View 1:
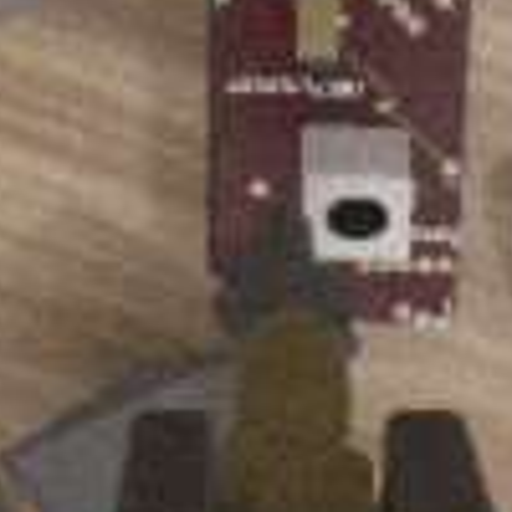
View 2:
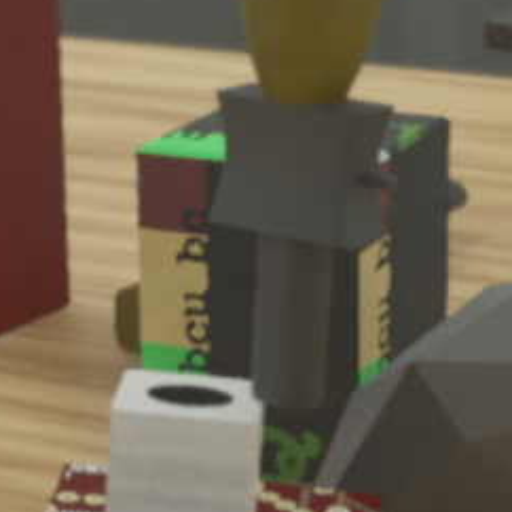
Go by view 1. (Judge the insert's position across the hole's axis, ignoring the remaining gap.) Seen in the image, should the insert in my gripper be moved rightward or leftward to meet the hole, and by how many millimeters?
Rightward, 8 mm

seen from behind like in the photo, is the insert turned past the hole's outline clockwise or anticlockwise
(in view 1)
clockwise

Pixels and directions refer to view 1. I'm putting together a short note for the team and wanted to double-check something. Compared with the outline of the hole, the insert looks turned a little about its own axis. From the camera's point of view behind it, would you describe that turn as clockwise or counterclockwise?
Clockwise

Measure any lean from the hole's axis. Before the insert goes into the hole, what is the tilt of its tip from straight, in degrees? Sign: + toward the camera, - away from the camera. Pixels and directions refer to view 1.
+3°
